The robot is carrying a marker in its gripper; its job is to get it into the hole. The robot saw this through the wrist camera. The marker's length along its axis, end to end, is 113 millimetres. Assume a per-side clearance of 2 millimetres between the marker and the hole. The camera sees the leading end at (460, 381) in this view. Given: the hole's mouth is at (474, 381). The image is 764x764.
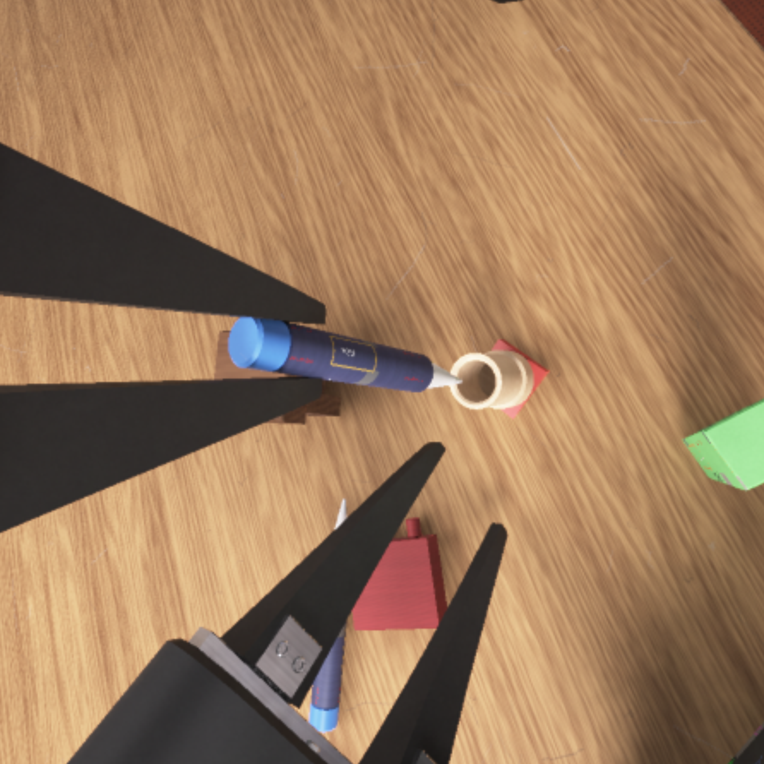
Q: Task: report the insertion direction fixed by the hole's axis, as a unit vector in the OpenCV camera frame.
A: [0.52, 0.03, 0.85]

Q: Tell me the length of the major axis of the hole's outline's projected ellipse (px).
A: 43 px

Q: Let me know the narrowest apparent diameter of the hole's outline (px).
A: 40 px

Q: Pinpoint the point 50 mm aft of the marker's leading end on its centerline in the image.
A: (387, 367)

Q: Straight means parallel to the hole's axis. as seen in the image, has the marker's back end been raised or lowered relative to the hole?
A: it's been raised.

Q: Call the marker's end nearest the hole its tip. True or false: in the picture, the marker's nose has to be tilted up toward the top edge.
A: True

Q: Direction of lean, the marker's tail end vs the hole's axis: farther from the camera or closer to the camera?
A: Farther

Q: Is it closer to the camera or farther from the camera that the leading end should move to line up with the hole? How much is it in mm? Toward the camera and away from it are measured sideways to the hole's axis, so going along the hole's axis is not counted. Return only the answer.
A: Closer, 1.8 mm

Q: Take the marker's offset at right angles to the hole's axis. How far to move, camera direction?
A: 1.8 mm toward the camera.

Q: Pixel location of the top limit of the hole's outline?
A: (472, 359)

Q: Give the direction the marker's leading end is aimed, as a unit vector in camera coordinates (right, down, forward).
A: [0.63, 0.15, 0.76]

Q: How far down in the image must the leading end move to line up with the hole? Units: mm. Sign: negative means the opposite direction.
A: 0.4

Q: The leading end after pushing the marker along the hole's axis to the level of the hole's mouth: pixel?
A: (471, 380)
